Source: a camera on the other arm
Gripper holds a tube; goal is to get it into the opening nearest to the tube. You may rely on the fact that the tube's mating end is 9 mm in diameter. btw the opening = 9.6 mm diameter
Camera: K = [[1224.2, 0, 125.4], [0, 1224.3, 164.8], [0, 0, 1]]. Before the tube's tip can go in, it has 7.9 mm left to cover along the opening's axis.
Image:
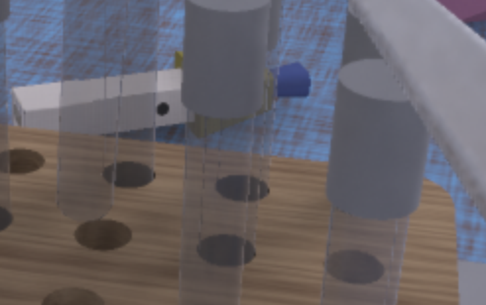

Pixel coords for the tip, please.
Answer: [84, 205]

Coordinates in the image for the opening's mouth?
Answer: [103, 234]

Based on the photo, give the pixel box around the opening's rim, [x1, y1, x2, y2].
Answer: [74, 219, 132, 250]

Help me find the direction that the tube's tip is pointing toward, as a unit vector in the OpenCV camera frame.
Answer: [-0.07, 0.79, 0.61]

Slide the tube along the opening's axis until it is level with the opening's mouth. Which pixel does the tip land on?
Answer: [84, 247]

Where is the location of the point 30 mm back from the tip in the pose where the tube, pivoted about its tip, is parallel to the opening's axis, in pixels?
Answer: [84, 30]

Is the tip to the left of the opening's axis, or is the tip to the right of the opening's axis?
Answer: left

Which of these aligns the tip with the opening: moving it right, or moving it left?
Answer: right

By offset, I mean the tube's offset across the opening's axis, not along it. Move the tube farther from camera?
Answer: Yes

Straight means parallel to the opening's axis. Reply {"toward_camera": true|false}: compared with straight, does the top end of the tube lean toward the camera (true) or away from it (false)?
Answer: {"toward_camera": true}

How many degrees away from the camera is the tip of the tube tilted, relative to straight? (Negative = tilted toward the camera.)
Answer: 8°

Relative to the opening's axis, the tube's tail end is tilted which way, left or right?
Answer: right

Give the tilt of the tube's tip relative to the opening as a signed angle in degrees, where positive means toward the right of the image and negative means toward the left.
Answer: -3°
